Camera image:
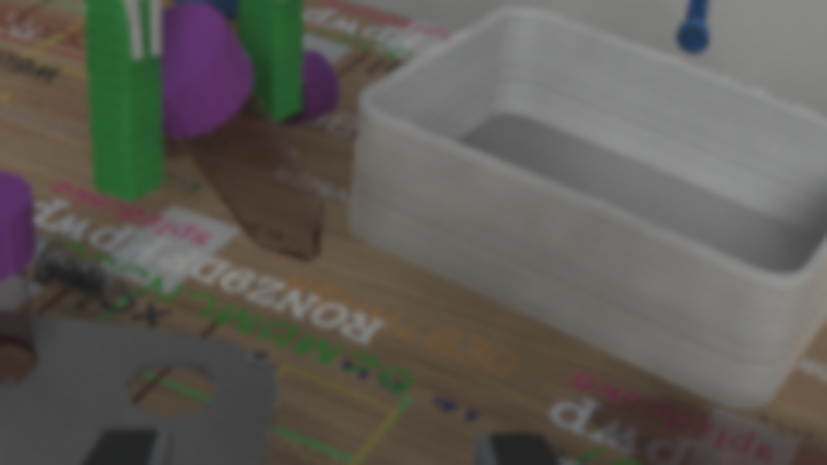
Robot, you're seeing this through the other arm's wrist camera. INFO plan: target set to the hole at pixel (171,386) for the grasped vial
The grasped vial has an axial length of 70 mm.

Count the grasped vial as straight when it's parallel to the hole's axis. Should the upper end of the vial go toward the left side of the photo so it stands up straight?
No
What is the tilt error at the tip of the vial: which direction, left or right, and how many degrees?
Right, 23.6°
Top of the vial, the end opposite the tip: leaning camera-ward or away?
Camera-ward
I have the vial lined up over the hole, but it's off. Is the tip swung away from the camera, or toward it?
Away from the camera.
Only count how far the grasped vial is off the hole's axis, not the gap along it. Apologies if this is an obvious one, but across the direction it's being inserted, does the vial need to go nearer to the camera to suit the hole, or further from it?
nearer
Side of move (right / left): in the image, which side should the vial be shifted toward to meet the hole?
Left
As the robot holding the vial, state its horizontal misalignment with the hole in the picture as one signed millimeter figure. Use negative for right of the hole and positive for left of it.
-27.4 mm
